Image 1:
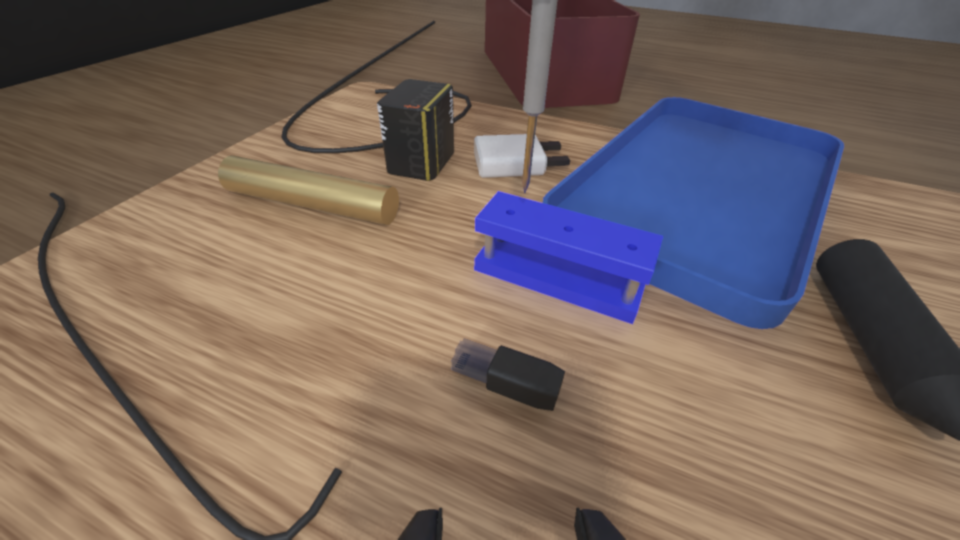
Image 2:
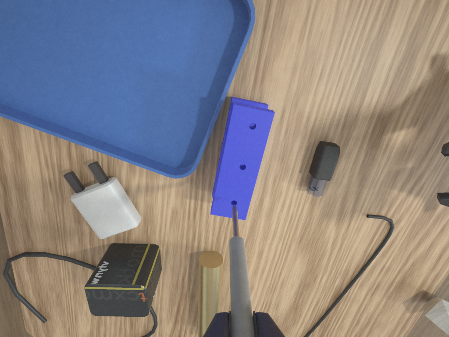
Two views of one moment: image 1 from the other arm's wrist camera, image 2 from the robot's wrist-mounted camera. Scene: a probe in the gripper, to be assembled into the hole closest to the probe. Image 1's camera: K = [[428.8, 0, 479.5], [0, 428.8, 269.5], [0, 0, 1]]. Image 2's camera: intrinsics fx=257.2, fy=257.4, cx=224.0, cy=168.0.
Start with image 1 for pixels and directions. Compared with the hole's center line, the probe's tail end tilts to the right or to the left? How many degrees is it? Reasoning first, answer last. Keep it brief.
Tip at (524,193)
50 mm back along its center line: (537,74)
If it were straight, that would be at (537,74)
The difference has a component of 0.0 px to the right
At about 2.78 px/mm, that's 0.0 / 2.78 = 0.0 mm
Its tail end leans asin(0.0 / 50) = 0° that way
=> 0°
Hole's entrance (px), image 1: (510,212)
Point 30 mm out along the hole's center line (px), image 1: (515,151)
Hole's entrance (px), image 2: (233,203)
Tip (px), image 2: (234,204)
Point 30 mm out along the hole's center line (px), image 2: (235,229)
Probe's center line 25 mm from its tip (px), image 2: (235,228)
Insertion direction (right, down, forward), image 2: [0.00, -0.40, 0.92]
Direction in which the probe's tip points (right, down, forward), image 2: [0.00, -0.40, 0.92]
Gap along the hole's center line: 11.2 mm
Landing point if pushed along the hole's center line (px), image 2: (233,195)
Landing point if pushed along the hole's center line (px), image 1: (522,214)
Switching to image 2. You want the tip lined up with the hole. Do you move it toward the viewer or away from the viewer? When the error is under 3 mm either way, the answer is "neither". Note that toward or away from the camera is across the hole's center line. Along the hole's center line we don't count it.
Away
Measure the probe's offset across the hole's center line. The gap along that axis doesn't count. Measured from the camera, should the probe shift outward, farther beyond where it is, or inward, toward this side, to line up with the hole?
Outward
